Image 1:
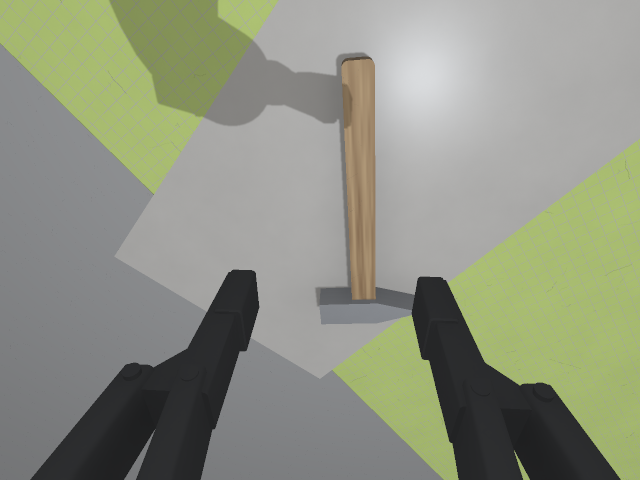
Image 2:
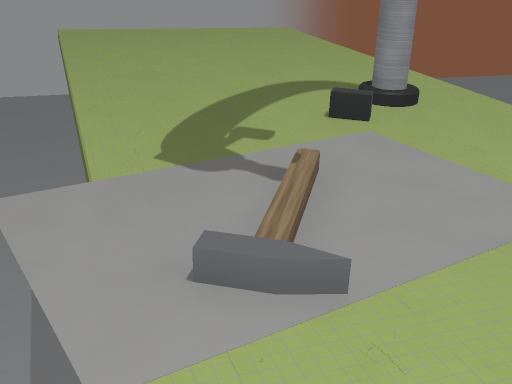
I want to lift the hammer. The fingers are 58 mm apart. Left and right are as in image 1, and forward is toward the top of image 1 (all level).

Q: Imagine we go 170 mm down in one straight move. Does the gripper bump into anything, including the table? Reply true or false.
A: false
